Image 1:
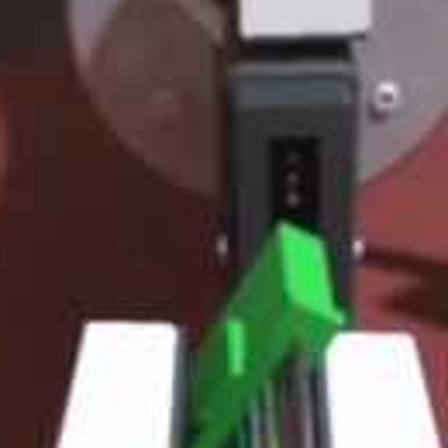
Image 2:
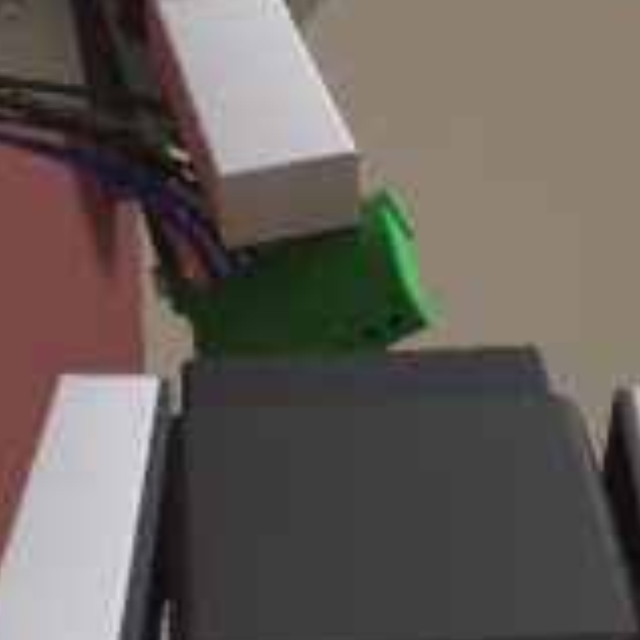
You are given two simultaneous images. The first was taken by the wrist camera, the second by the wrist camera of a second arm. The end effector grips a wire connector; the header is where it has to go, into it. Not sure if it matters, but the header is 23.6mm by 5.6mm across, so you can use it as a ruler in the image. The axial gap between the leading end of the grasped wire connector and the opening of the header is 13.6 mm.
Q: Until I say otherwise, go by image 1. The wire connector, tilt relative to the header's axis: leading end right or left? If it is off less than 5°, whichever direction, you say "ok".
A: ok
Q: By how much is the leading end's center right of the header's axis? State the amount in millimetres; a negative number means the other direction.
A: -6
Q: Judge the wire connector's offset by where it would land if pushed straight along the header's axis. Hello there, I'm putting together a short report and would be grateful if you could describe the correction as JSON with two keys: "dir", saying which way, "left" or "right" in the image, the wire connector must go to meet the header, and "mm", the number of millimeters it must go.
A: {"dir": "right", "mm": 6}
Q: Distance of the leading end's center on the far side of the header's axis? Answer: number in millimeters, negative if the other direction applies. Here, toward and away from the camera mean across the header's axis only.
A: 2
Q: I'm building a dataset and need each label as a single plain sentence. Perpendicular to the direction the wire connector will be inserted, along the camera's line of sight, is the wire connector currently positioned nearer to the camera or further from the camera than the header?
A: It is positioned further from the camera.
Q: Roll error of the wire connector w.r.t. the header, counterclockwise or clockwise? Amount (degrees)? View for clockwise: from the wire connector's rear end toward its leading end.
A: 30° clockwise
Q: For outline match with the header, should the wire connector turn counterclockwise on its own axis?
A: yes
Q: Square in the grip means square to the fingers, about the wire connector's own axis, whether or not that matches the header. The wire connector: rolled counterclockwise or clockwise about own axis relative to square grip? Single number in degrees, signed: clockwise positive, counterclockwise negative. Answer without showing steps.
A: 26
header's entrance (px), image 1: [293, 237]
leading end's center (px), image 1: [245, 319]
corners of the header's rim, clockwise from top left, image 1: [267, 136], [320, 134], [317, 330], [269, 331]
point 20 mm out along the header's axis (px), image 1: [302, 325]
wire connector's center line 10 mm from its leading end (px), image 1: [247, 372]
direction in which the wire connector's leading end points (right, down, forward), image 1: [0.02, -0.56, 0.83]
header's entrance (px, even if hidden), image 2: [359, 409]
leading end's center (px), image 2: [314, 364]
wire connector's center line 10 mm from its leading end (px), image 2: [302, 302]
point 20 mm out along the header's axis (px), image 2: [337, 276]
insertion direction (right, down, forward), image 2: [0.07, 0.64, -0.77]
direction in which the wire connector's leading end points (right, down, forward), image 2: [0.11, 0.64, -0.76]
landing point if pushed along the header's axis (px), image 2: [327, 459]
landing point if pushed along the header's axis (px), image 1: [243, 260]
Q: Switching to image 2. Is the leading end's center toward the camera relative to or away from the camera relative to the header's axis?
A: away
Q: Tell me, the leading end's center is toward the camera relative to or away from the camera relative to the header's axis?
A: away
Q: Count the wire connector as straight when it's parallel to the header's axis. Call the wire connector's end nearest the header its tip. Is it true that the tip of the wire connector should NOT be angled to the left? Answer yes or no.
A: no
